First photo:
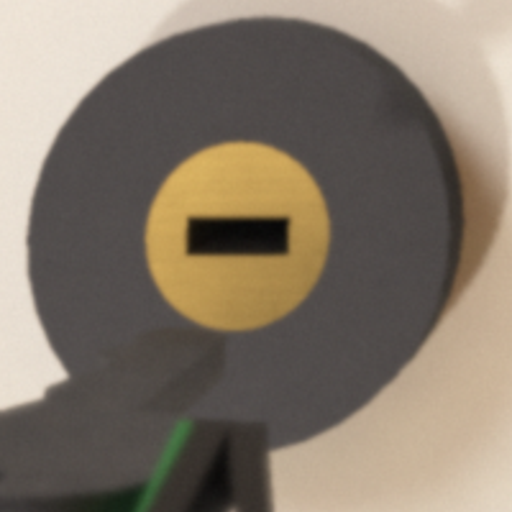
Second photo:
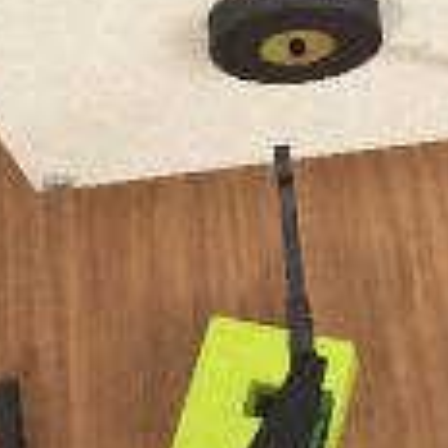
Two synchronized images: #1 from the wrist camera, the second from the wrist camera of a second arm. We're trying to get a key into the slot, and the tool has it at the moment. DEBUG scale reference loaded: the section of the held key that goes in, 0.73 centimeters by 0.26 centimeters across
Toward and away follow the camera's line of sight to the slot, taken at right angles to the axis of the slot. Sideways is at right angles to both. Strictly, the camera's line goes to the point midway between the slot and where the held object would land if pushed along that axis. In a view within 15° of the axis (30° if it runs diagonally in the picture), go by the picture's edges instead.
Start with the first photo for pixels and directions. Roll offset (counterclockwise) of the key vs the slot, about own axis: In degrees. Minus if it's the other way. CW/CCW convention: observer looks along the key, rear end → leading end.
-1
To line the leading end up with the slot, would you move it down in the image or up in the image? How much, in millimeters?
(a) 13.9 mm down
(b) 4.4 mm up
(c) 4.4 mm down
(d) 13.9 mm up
b
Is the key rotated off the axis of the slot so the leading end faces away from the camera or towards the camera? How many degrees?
Away, 2 deg
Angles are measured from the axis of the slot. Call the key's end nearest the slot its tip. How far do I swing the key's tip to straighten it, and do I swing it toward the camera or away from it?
2°, toward the camera
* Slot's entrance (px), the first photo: (237,235)
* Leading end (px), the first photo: (178,347)
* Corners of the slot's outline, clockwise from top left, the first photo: (186,216), (290,215), (289,255), (185,256)
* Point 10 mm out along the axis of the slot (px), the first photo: (200,256)
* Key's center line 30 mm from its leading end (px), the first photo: (44,451)
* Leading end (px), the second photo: (281,147)
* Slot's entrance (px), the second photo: (297,47)
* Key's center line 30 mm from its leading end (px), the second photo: (299,313)
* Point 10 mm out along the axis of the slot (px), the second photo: (302,97)
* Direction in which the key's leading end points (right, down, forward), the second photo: [-0.17, -0.91, 0.38]
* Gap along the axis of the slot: 18.5 mm
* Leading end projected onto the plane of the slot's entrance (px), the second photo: (272,53)
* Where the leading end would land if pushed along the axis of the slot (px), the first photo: (250,299)
